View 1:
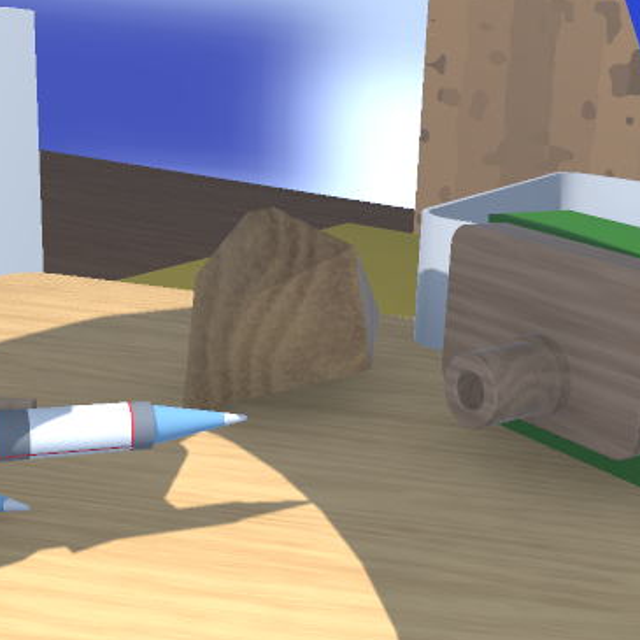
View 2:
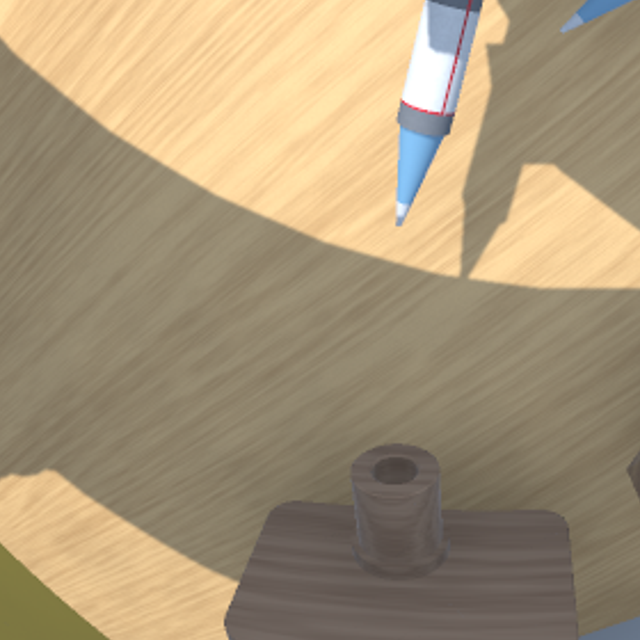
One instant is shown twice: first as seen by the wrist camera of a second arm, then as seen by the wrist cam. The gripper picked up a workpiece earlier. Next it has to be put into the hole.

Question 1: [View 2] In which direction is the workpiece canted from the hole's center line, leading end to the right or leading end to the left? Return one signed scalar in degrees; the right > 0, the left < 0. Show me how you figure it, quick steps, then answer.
Leading end at (398, 225)
30 mm back along its center line: (432, 88)
If it were straight, that would be at (391, 83)
The difference has a component of 40.3 px to the right
At about 5.02 px/mm, that's 40.3 / 5.02 = 8.0 mm
Its tail end leans asin(8.0 / 30) = 15° that way, so its leading end points to the left
Answer: -15
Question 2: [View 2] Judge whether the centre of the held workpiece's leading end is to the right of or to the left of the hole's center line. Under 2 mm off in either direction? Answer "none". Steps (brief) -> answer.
Leading end at (398, 225), hole at (394, 468)
Gap along the axis ≈ 68.7 mm
Pushed straight in, it lands at (413, 478)
Its miss has a component of 17.7 px to the right
Scale that way ≈ 4.03 px/mm
Offset = 17.7 / 4.03 = 4.4 mm
Answer: Right
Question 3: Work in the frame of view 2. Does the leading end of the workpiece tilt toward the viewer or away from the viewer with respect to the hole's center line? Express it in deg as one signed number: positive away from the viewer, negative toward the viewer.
4
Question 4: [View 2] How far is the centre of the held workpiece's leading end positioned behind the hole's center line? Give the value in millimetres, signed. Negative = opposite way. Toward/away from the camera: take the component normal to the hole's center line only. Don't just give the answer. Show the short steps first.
View 2: leading end at (398, 225), hole at (394, 468)
View 1: leading end at (246, 417), hole at (468, 391)
Let g be the gap along the axis, d the offset away from view 2's camera, and s the offset to the right in view 2
s ≈ 4.4 mm
In view 2 it looks 50.1 mm out along the axis: 0.77 g + 0.64 d - 0.01 s = 50.1
In view 1 it looks -5.4 mm across the axis (down is positive): 0.96 d - 0.27 s = -5.4
Solving: g = 68.8 mm, d = -4.4 mm
Answer: -4.4
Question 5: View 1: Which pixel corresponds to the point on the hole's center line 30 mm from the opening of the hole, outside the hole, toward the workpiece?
(385, 409)
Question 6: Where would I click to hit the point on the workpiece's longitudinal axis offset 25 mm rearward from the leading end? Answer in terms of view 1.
(136, 425)
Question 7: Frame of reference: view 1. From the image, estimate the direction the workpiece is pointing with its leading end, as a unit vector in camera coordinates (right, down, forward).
[0.84, -0.04, 0.54]
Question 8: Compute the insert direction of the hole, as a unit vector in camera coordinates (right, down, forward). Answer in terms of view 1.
[0.66, -0.14, 0.74]
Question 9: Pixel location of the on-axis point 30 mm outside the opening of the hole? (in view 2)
(387, 372)
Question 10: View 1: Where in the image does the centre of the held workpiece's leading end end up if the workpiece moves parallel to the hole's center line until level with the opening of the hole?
(458, 374)
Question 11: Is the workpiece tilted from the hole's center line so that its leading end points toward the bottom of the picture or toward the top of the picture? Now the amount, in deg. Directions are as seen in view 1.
Down, 7 degrees
